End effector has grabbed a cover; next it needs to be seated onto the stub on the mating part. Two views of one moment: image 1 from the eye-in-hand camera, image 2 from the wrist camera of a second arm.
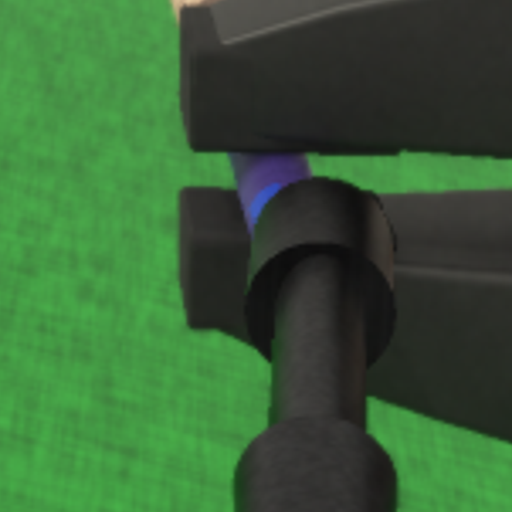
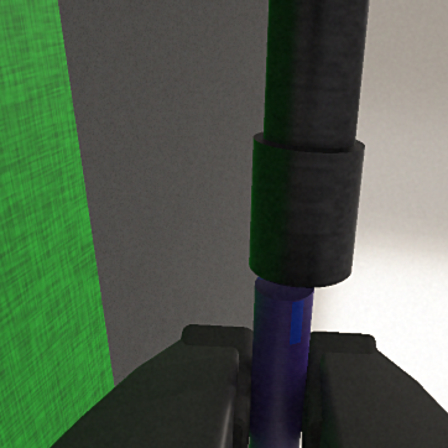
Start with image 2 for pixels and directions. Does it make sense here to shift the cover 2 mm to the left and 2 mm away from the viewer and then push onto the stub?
No. Swing the cover's back end 8° toward the viewer, pivoting on its leading end. Then make that move, and guide it straight on.
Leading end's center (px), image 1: (322, 243)
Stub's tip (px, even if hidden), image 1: (296, 247)
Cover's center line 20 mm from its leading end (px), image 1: (319, 343)
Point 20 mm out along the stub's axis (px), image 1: (328, 345)
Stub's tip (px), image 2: (284, 284)
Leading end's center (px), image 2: (300, 269)
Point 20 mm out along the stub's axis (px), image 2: (295, 119)
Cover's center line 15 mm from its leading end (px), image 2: (309, 136)
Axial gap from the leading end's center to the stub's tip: 3 mm
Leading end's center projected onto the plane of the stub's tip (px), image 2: (298, 293)
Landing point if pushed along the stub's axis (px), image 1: (317, 229)
